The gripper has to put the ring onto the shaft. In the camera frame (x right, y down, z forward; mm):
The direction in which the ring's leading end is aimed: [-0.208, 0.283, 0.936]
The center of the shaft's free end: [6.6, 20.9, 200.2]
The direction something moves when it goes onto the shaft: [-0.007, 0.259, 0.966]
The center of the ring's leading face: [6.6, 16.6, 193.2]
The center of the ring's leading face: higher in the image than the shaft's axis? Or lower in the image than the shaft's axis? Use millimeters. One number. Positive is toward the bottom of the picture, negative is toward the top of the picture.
-2.3
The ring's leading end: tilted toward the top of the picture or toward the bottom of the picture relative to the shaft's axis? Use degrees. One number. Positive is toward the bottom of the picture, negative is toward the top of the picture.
2
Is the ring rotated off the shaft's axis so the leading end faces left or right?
Left
